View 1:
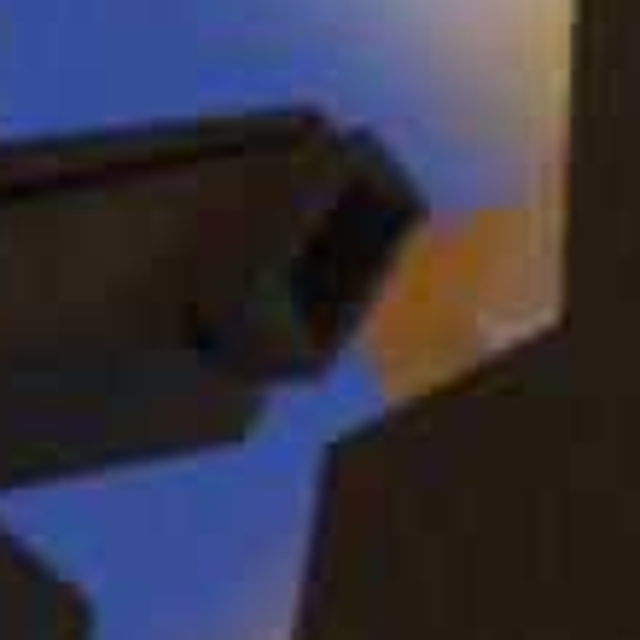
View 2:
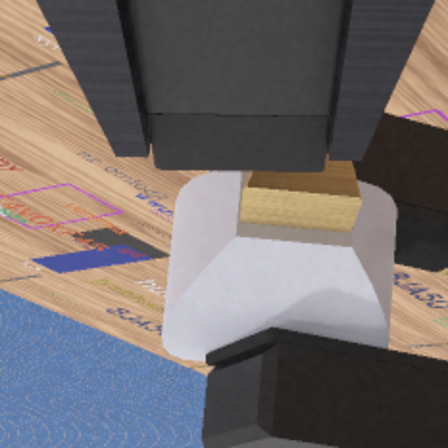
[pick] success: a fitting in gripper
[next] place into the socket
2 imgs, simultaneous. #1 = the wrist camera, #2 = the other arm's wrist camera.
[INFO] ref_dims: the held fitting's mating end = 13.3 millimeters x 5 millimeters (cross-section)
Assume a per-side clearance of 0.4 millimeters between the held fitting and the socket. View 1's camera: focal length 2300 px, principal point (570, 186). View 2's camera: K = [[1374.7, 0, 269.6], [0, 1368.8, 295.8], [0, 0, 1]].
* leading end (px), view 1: (406, 308)
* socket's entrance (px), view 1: (345, 250)
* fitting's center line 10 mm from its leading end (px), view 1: (518, 283)
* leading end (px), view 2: (304, 172)
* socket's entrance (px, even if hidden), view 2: (240, 131)
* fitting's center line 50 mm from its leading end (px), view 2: (278, 288)
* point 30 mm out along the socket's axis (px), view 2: (242, 229)
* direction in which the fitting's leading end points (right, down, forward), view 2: [0.05, -0.25, -0.97]
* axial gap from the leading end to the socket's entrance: 10.5 mm
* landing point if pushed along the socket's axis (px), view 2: (308, 133)
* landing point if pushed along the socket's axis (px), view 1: (298, 323)
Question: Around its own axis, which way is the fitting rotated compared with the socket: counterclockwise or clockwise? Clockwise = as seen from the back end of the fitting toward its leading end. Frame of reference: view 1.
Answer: counterclockwise
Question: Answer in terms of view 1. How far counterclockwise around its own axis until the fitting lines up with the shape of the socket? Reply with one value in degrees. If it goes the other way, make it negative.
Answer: -4
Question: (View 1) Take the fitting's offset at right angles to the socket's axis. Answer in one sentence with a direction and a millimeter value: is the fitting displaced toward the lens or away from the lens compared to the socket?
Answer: It is displaced 5.4 mm toward the lens.
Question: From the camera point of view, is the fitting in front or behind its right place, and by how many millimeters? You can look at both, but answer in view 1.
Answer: In front, 5.4 mm
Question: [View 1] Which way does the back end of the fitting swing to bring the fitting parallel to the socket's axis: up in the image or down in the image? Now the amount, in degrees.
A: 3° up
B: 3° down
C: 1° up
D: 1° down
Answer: B
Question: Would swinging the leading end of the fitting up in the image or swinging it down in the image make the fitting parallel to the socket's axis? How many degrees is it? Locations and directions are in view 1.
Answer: up, 3°
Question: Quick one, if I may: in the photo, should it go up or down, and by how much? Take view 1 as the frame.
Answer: Up, 4.5 mm
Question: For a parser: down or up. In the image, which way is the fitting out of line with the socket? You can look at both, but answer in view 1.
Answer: down
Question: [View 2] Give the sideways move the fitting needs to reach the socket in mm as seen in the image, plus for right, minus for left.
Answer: -7.0 mm
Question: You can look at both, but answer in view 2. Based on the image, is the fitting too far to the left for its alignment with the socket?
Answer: No
